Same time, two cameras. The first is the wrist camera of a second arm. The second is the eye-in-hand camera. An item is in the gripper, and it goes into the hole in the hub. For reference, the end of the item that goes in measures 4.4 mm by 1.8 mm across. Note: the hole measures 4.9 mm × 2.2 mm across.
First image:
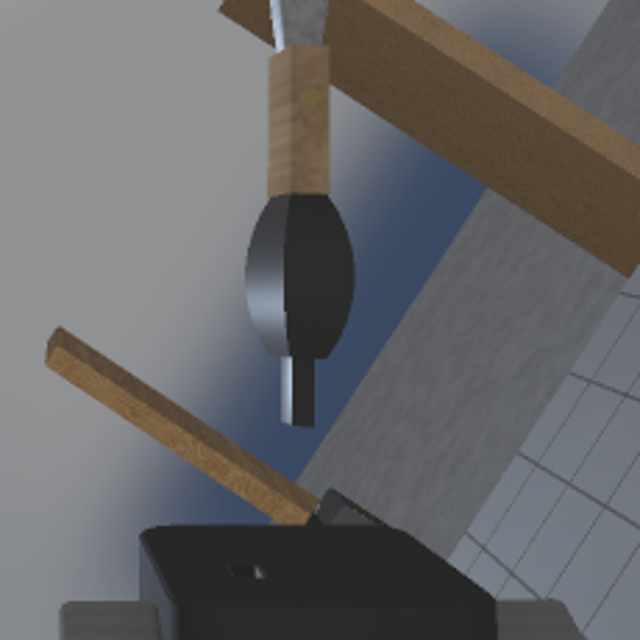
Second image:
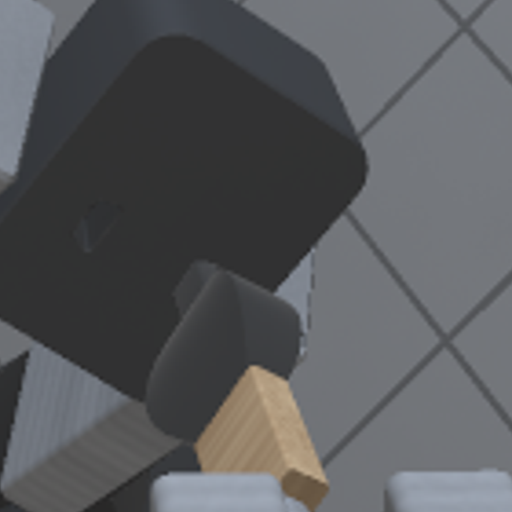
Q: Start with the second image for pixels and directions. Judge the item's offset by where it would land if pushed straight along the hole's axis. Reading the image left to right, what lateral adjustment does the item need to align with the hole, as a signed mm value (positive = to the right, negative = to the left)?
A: -6.8 mm
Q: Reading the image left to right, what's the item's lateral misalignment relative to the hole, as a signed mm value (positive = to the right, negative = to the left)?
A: +6.8 mm
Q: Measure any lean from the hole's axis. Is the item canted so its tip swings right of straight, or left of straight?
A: Left
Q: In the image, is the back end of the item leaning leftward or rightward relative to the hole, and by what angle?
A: Rightward, 3°
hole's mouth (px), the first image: [245, 569]
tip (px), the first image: [296, 424]
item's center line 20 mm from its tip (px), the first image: [298, 179]
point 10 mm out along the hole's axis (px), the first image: [244, 439]
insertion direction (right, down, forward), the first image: [0.00, 1.00, -0.09]
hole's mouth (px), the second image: [95, 224]
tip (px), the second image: [193, 280]
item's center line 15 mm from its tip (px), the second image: [230, 386]
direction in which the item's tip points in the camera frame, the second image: [-0.09, -0.30, 0.95]
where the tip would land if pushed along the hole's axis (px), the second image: [176, 214]
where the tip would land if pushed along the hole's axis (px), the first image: [298, 557]
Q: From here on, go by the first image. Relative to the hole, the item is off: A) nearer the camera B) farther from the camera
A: B
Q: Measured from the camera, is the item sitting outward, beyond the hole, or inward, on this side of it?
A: Outward
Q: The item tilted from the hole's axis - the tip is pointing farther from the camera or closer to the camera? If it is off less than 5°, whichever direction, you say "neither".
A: neither
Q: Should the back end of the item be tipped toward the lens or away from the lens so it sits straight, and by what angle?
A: Toward the lens, 3°
